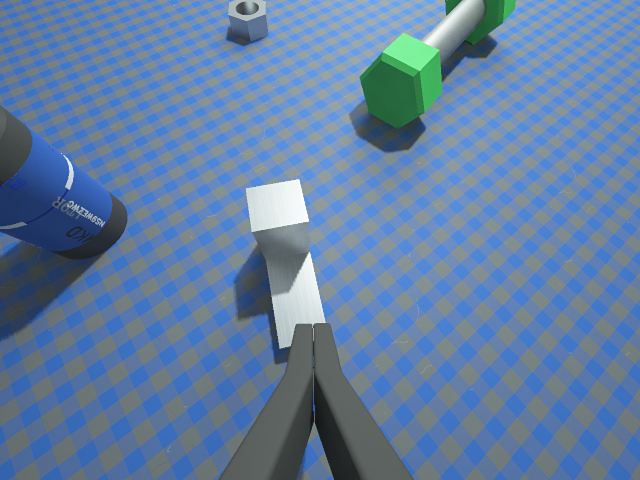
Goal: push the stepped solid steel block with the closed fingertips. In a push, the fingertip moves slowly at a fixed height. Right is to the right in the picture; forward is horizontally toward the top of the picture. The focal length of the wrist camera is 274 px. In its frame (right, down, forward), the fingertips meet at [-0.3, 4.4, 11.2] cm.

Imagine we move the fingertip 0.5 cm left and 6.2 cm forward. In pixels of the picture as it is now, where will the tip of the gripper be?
[304, 213]

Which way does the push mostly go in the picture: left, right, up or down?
up

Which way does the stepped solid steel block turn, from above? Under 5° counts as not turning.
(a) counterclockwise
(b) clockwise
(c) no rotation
a
